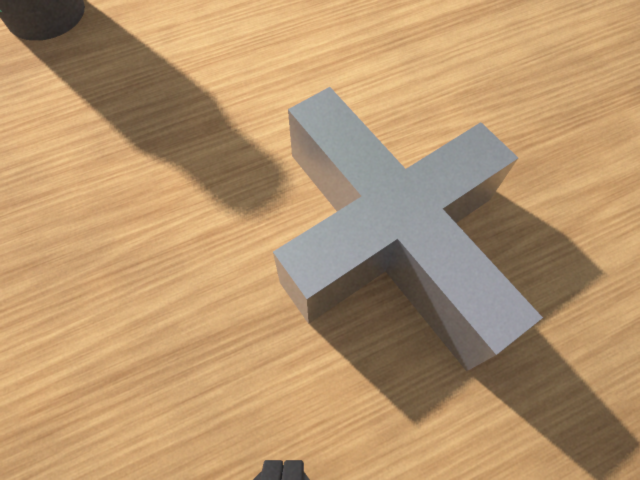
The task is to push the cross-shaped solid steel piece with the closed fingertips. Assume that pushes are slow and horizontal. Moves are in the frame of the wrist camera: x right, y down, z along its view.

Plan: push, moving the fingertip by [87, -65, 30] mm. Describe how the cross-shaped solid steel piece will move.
It slides, and turns counterclockwise by about 45° (seen from above).
